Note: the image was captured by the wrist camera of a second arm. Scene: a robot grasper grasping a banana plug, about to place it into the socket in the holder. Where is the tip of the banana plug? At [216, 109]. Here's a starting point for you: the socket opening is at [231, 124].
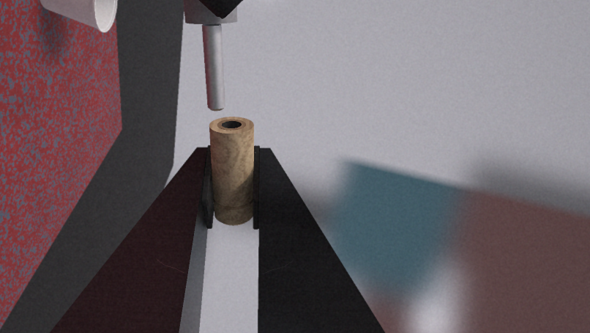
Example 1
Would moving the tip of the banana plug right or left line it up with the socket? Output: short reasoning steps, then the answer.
Tip at [216, 109], socket at [231, 124]
Gap along the axis ≈ 3.7 mm
Pushed straight in, it lands at [217, 124]
Its miss has a component of 14.2 px left
Scale that way ≈ 4.39 px/mm
Offset = 14.2 / 4.39 = 3.2 mm
=> right
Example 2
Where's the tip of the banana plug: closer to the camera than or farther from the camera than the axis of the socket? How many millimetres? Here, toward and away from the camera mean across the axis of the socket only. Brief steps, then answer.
Tip at [216, 109], socket at [231, 124]
Gap along the axis ≈ 3.7 mm
Pushed straight in, it lands at [217, 124]
Its miss has a component of 0.4 px farther from the camera
Scale that way ≈ 1.65 px/mm
Offset = 0.4 / 1.65 = 0.2 mm
=> 0.2 mm farther
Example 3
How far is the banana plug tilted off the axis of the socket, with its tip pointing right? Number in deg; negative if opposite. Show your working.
Tip at [216, 109]
10 mm back along its center line: [213, 62]
If it were straight, that would be at [214, 63]
The difference has a component of 0.6 px left
At about 4.76 px/mm, that's 0.6 / 4.76 = 0.1 mm
Its tail end leans asin(0.1 / 10) = 1° that way, so its tip points right
=> 1
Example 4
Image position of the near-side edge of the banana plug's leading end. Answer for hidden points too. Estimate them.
[216, 111]
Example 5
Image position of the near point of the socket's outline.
[231, 128]
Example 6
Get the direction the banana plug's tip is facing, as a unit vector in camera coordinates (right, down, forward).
[0.02, 0.89, 0.46]
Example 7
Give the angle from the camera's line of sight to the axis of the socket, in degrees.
68
